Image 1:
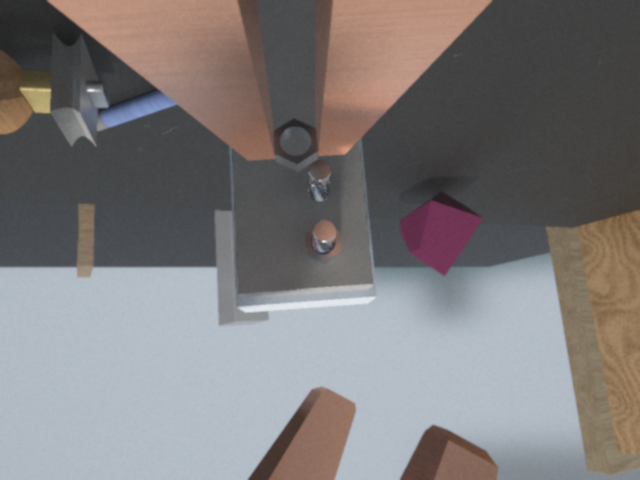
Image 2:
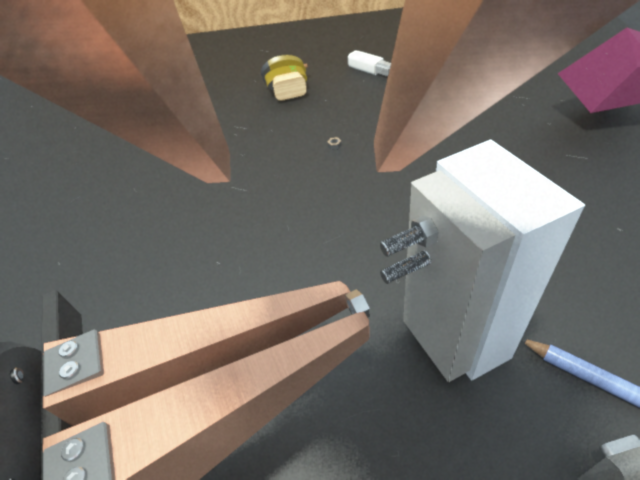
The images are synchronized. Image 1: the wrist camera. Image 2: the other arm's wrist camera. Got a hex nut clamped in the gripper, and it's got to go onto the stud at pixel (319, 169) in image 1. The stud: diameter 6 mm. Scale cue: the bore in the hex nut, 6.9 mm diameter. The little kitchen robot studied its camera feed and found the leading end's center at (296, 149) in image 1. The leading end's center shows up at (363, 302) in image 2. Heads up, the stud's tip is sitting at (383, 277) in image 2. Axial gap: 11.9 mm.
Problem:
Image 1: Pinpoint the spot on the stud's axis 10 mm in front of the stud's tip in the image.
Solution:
(320, 155)

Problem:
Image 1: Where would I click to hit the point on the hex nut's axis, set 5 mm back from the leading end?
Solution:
(295, 141)

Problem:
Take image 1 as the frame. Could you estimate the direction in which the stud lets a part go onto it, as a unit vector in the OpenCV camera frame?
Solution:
[-0.02, 0.21, 0.98]

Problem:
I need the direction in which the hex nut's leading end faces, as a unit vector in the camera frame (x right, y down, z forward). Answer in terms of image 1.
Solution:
[-0.02, 0.21, 0.98]

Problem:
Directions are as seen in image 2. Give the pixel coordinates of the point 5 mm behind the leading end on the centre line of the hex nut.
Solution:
(351, 308)

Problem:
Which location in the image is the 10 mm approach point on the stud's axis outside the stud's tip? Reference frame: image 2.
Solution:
(360, 287)

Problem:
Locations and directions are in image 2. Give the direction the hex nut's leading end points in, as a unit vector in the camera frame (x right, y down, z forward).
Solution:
[0.90, -0.39, 0.21]

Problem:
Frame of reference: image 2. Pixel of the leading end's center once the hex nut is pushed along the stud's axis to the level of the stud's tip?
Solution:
(391, 289)

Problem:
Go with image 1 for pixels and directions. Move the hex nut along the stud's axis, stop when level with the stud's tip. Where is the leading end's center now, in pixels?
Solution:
(297, 167)

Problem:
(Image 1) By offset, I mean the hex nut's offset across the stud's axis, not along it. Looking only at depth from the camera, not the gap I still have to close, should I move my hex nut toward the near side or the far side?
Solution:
Toward the near side.

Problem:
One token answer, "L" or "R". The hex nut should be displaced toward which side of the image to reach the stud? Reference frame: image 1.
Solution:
R
